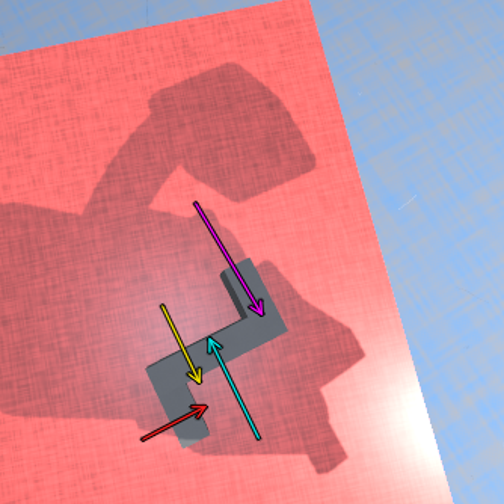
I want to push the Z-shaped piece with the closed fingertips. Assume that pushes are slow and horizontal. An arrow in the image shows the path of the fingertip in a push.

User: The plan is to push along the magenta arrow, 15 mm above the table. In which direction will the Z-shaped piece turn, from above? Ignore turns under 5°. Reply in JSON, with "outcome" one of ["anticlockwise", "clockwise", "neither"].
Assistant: {"outcome": "clockwise"}
